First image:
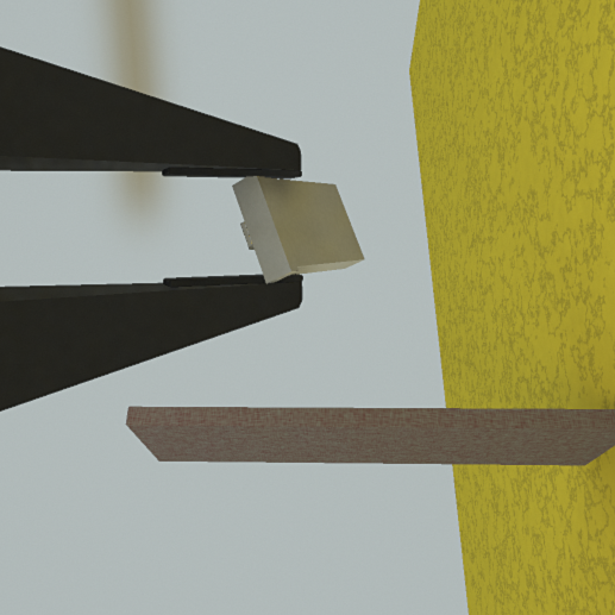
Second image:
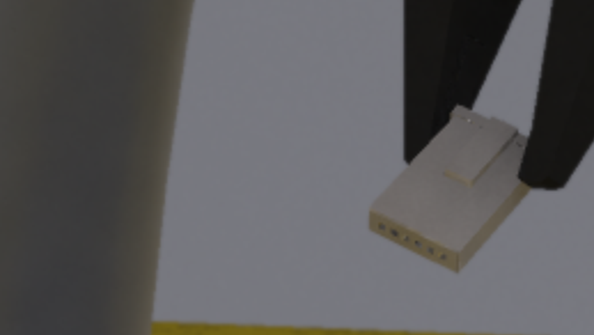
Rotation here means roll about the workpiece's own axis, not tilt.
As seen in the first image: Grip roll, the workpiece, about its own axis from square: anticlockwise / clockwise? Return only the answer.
anticlockwise
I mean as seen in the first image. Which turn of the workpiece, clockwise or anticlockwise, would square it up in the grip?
clockwise
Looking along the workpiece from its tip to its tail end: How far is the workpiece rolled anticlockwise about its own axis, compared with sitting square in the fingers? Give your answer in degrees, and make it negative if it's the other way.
-23
